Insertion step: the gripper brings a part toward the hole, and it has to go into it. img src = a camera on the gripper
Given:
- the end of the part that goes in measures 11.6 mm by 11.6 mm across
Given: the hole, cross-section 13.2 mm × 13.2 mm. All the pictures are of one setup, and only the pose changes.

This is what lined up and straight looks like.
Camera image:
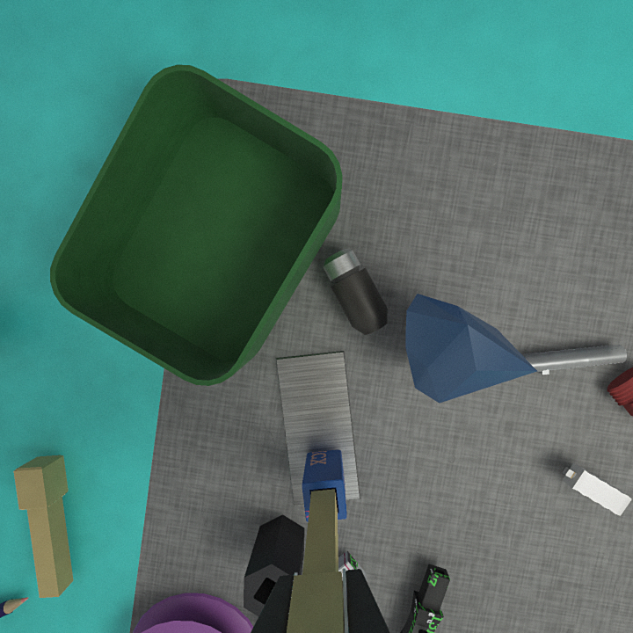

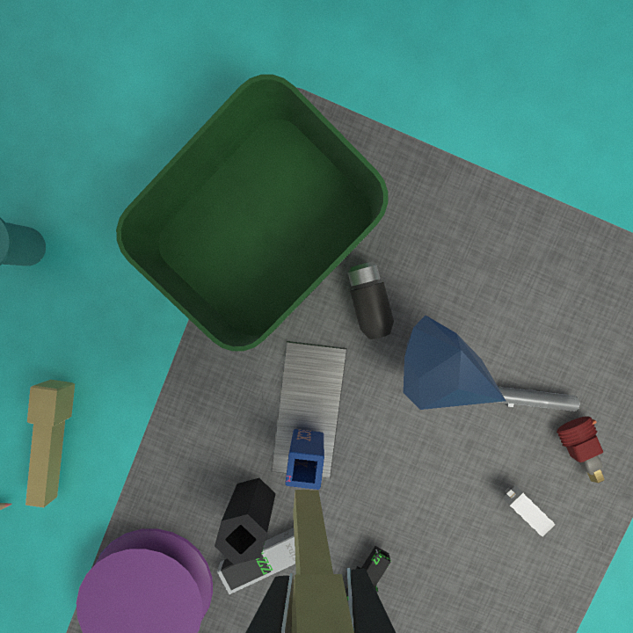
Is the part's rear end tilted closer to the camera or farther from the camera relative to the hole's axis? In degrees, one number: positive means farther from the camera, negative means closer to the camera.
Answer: 0
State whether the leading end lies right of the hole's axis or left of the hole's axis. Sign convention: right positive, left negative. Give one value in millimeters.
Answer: 1.9
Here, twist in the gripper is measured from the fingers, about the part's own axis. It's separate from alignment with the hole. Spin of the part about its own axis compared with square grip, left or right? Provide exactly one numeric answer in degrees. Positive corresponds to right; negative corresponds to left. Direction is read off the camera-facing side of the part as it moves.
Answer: 12
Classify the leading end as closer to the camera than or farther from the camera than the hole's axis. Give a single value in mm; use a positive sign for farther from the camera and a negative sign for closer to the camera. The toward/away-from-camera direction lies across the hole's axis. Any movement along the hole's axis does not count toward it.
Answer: 0.2
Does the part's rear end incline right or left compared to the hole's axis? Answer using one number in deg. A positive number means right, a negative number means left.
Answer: 6
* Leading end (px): (305, 501)

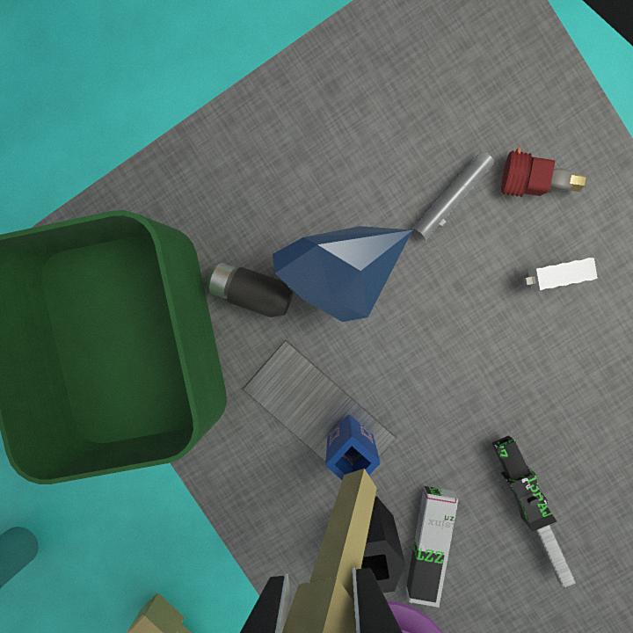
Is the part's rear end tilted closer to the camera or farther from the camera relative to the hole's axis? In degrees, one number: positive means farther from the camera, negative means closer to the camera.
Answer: 14
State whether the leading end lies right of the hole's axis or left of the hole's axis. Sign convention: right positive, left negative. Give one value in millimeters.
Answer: 2.7
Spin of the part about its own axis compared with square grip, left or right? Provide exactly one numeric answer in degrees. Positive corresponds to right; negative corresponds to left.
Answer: -26
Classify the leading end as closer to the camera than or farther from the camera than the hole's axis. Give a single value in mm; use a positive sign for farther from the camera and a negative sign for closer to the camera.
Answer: 4.7
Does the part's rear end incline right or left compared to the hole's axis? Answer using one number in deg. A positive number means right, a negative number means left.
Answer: -16
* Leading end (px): (360, 481)
